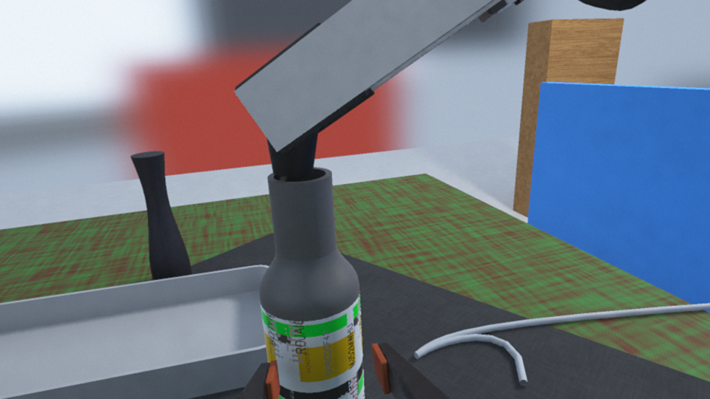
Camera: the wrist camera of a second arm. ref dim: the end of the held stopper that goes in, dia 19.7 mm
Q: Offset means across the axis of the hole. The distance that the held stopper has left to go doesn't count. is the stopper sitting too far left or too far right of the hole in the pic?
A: too far left
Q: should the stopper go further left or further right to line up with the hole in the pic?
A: further right
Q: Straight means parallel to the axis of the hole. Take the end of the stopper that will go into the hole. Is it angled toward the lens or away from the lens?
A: Toward the lens
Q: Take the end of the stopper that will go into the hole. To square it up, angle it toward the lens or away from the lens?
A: Away from the lens
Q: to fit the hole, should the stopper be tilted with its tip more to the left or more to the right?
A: right
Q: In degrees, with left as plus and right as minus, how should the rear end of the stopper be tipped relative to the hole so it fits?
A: +4°
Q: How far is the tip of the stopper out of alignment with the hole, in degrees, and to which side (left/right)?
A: 4 degrees, left
